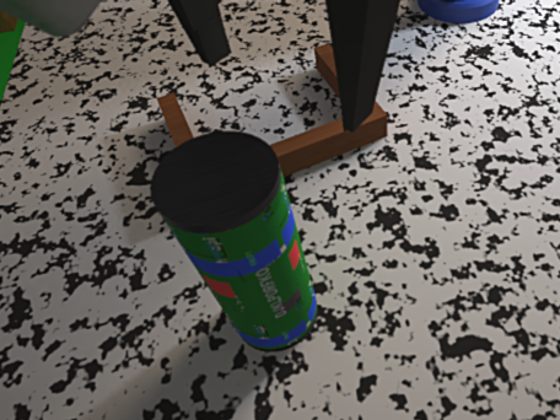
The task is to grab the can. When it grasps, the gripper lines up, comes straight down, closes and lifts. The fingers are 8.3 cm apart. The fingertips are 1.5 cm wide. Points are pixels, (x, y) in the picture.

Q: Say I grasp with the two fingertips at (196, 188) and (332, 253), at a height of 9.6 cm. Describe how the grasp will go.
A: It's held firmly, and lifts cleanly.
